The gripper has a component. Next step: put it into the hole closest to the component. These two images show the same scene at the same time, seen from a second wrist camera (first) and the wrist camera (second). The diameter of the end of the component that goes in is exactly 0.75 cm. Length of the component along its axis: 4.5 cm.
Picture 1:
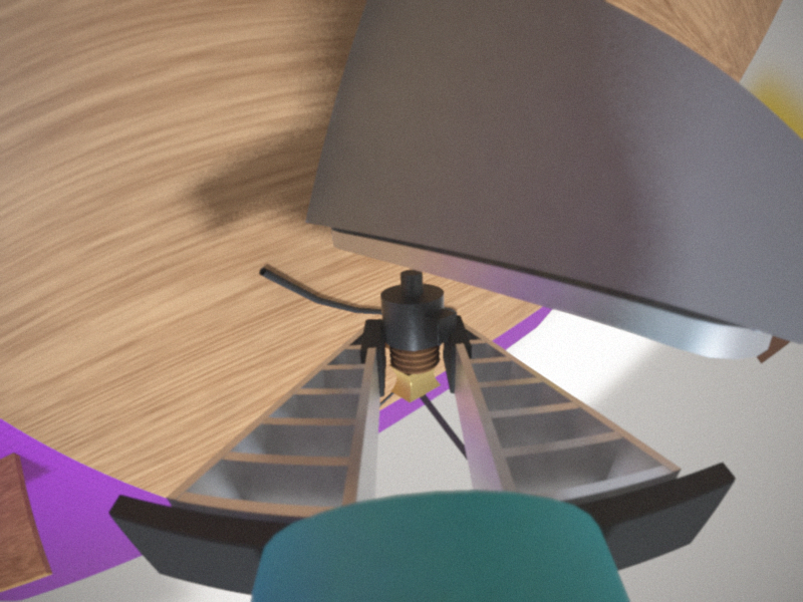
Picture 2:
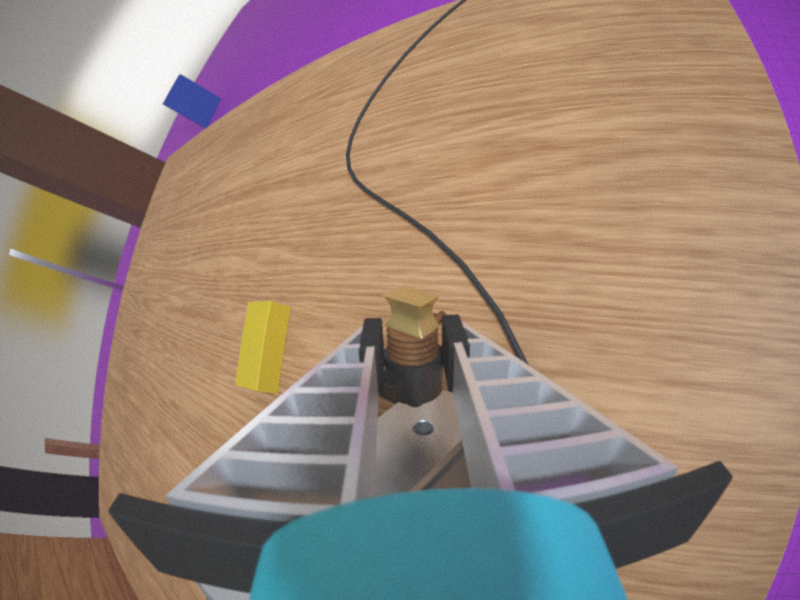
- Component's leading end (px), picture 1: x=411, y=272
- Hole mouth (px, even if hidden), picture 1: x=401, y=244
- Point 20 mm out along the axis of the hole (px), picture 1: x=404, y=304
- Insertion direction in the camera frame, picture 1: [-0.04, -0.93, -0.37]
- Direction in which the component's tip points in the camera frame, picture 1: [-0.05, -0.94, -0.35]
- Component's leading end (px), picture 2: x=415, y=401
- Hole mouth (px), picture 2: x=423, y=427
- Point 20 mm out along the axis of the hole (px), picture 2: x=422, y=387
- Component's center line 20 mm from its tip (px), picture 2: x=413, y=359
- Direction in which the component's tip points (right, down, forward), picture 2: [0.05, 0.92, 0.40]
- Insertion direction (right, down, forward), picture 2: [0.04, 0.92, 0.38]
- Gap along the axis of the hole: 10.6 mm
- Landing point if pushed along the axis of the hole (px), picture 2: x=415, y=421
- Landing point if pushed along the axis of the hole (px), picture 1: x=410, y=240
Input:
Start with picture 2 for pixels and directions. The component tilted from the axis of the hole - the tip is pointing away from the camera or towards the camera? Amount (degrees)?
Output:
1.0 degrees away
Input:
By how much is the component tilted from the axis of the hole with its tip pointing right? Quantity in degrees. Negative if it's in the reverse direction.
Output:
0.2
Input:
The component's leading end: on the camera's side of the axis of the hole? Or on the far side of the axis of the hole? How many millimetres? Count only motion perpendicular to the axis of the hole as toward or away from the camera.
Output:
3.8 mm to the far side
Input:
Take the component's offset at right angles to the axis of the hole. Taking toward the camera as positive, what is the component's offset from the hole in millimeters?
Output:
-3.8 mm
